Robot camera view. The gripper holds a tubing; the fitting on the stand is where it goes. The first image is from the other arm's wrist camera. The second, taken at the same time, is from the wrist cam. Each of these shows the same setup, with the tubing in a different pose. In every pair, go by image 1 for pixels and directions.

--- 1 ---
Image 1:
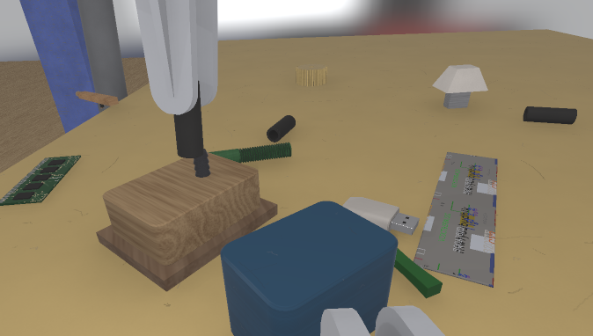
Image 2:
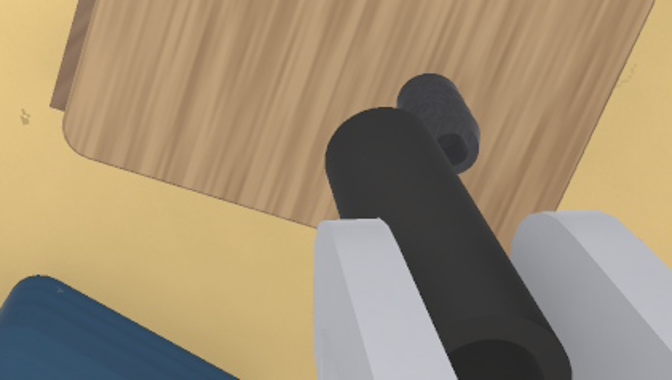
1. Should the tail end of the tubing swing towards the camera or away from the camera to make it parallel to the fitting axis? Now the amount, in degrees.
3 degrees towards
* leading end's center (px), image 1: (190, 154)
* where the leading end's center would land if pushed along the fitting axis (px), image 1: (191, 156)

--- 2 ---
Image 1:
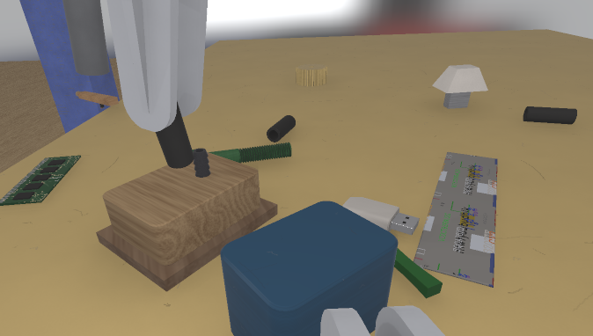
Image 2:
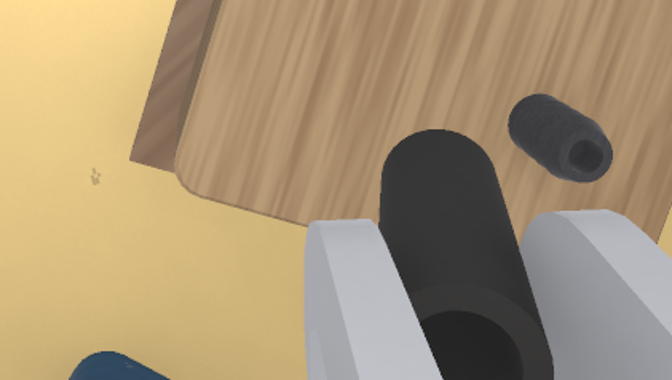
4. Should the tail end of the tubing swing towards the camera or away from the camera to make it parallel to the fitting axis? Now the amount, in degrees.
12 degrees away
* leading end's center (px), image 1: (180, 160)
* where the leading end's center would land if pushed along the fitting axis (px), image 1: (181, 165)

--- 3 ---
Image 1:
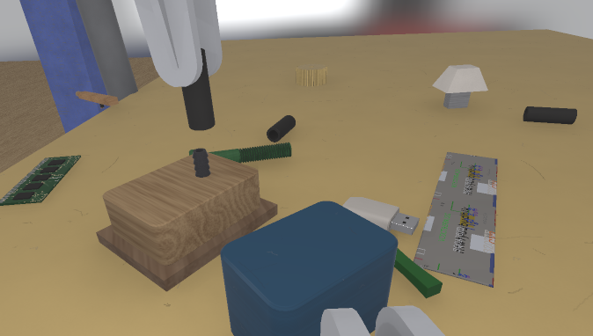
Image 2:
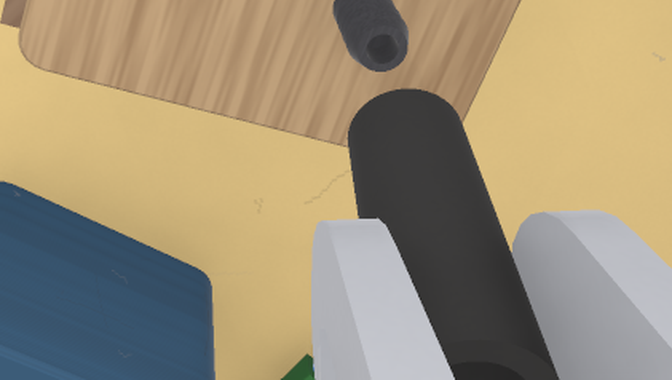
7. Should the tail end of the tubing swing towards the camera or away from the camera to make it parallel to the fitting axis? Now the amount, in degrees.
6 degrees away
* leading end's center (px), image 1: (202, 125)
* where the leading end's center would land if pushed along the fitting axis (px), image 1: (205, 151)

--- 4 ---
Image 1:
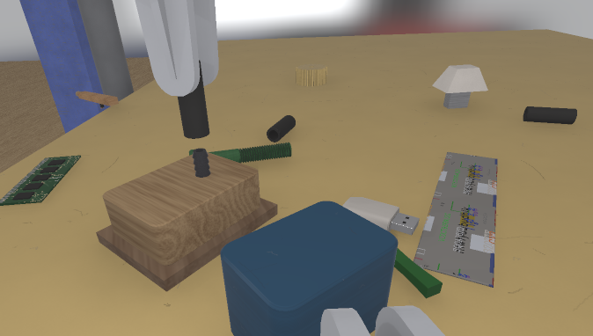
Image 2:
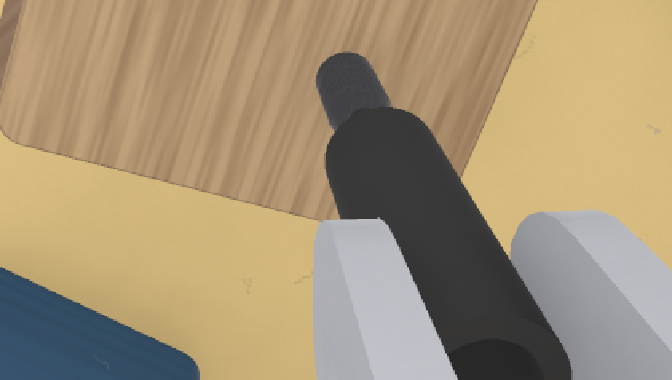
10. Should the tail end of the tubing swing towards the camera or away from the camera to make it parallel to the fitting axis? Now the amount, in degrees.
0 degrees
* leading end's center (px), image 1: (197, 134)
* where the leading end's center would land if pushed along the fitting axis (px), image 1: (199, 150)
